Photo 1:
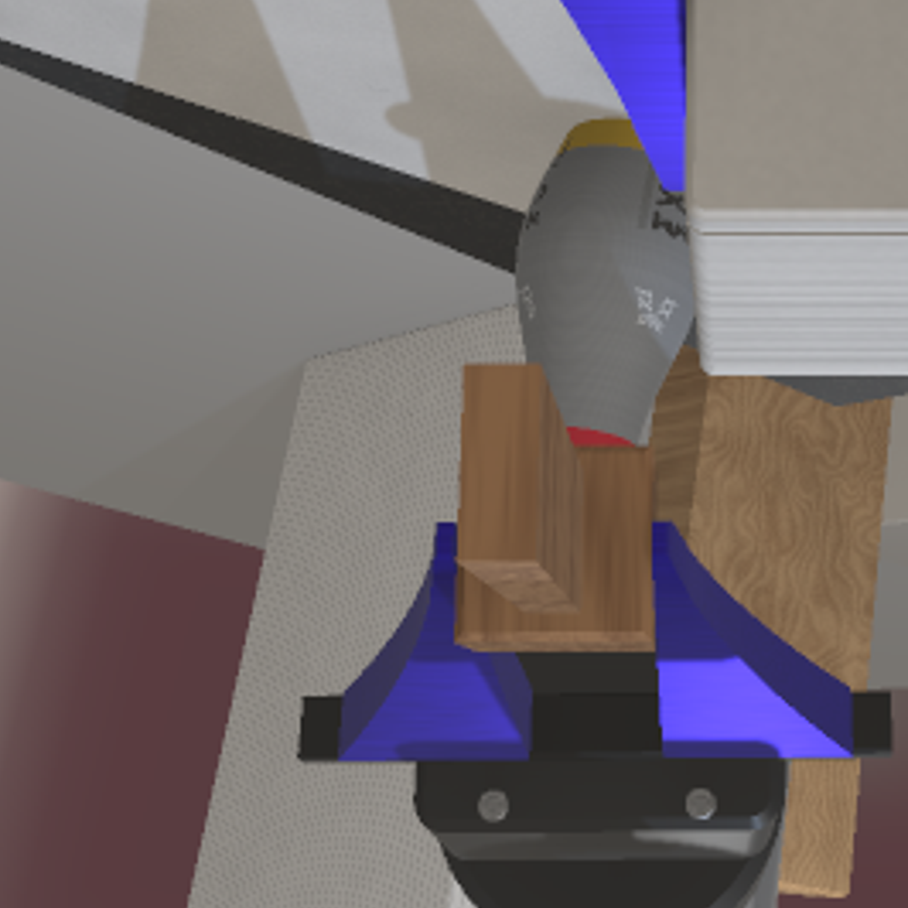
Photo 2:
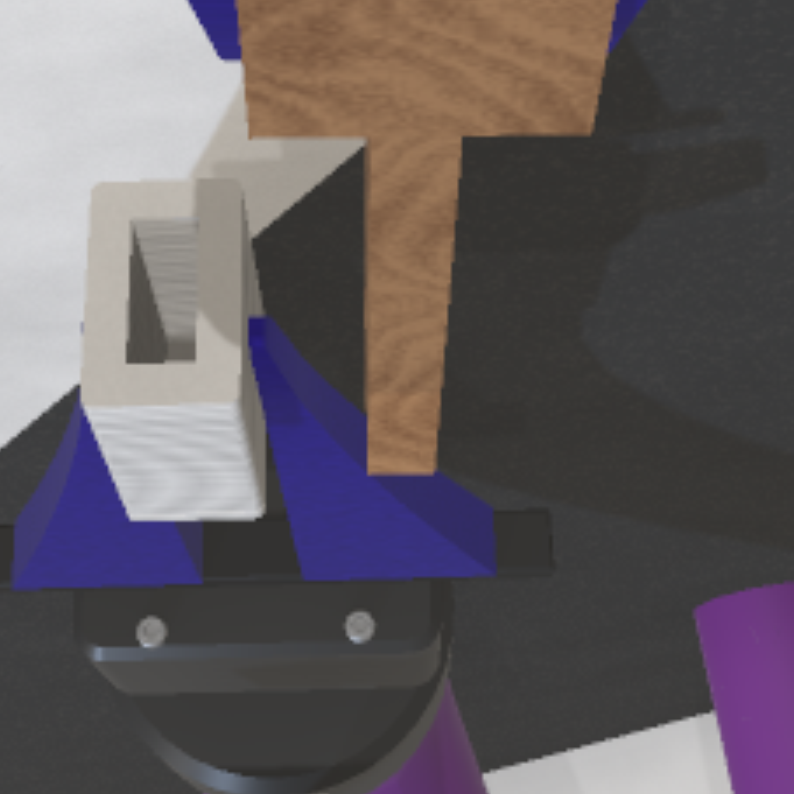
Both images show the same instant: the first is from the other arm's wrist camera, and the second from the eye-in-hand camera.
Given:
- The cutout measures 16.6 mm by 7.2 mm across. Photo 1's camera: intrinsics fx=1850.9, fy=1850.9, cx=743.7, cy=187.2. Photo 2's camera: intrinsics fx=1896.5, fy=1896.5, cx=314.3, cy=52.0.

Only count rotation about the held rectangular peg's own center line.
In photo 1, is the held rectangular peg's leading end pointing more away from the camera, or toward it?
toward

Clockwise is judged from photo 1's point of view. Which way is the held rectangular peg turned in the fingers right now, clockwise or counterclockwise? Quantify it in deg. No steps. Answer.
0.0°
